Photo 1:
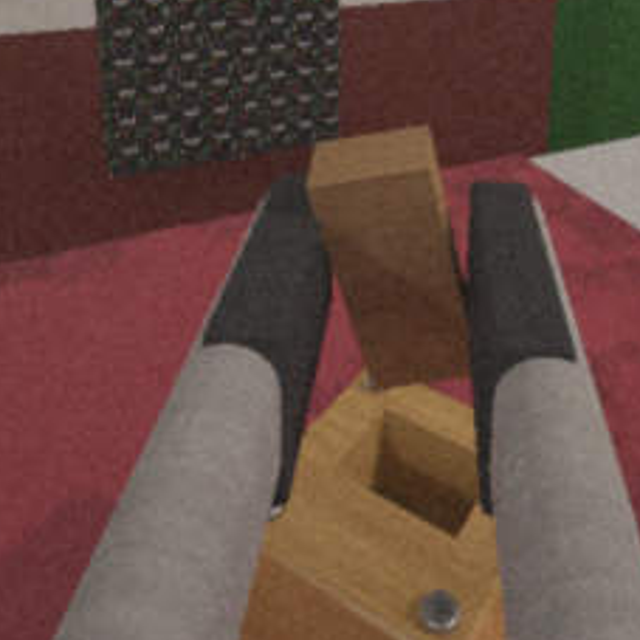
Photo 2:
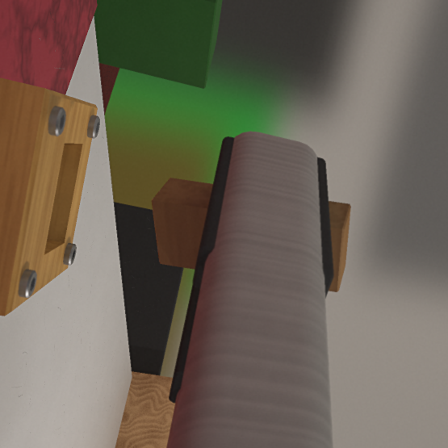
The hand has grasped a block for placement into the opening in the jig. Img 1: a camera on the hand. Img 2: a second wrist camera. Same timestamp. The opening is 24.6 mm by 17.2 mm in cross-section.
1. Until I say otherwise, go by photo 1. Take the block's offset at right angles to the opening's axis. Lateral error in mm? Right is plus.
1.1 mm
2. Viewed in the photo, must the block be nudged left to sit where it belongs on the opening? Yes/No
Yes
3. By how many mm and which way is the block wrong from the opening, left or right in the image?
1.1 mm right
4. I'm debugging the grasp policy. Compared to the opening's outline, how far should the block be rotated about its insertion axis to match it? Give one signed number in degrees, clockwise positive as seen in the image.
29°
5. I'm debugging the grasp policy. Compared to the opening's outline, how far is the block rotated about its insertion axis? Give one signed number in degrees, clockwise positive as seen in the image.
-29°
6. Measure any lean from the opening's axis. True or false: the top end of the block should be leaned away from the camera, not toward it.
True
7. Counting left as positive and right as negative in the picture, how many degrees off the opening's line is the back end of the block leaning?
13°
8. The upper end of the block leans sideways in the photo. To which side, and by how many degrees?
Left, 13°
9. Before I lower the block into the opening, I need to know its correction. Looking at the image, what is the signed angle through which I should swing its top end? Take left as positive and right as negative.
-13°
